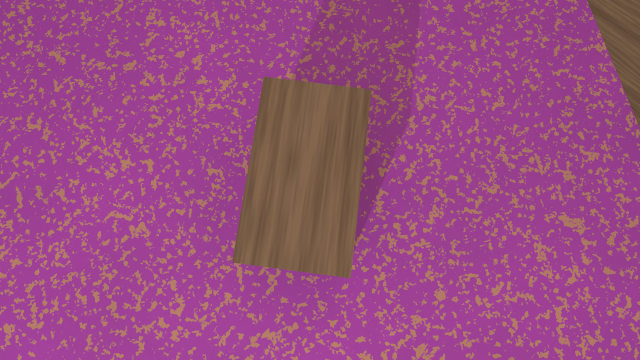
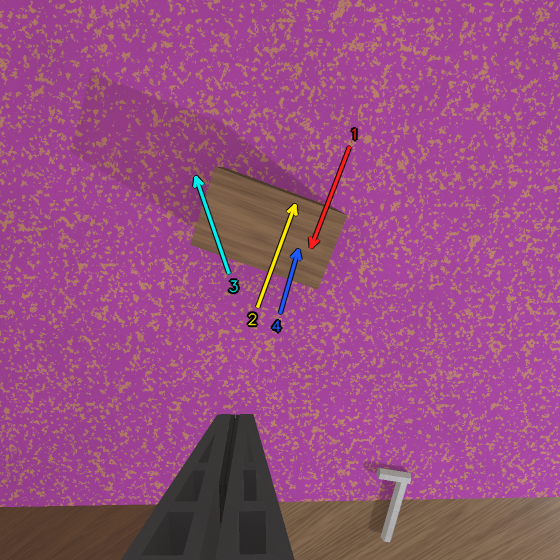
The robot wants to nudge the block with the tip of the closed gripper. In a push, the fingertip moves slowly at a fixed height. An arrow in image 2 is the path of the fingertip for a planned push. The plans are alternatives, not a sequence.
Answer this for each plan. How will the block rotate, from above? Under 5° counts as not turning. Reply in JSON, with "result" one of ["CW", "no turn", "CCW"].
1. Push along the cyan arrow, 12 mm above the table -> {"result": "CW"}
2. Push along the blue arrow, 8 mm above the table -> {"result": "CCW"}
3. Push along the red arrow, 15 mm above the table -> {"result": "CW"}
